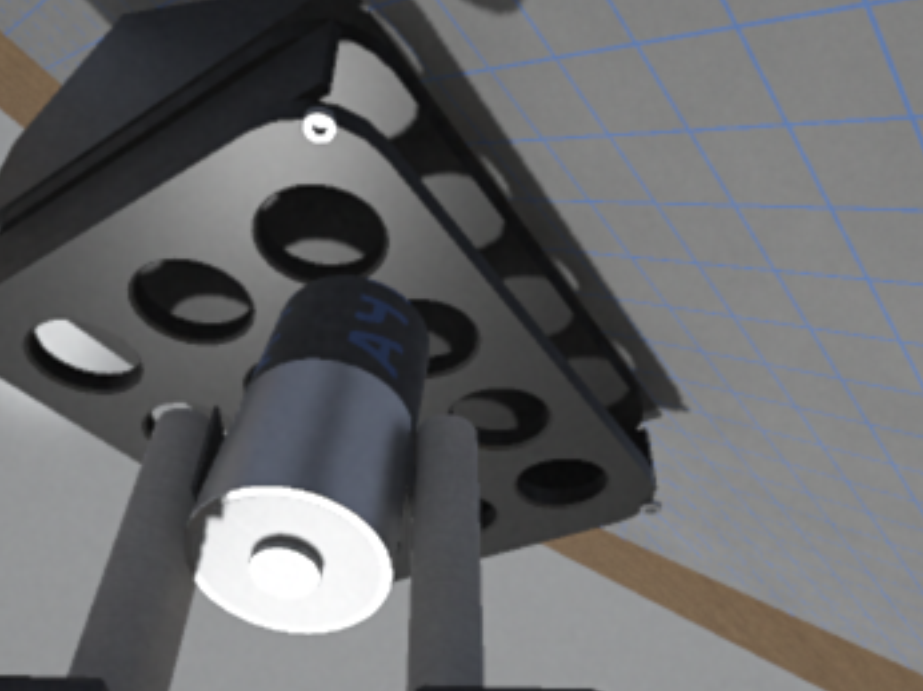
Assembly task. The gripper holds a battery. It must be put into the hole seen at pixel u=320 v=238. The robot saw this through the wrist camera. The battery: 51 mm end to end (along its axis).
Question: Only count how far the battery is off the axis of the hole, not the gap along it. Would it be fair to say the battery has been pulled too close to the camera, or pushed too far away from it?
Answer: pulled
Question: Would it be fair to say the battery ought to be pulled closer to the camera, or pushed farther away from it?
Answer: pushed
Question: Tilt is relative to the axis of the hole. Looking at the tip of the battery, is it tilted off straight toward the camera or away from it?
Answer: Away
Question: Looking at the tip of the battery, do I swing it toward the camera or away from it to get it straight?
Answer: Toward
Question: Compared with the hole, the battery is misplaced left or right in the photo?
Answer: Right
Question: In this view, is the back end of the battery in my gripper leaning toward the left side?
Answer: Yes
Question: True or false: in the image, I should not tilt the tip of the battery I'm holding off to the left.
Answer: False
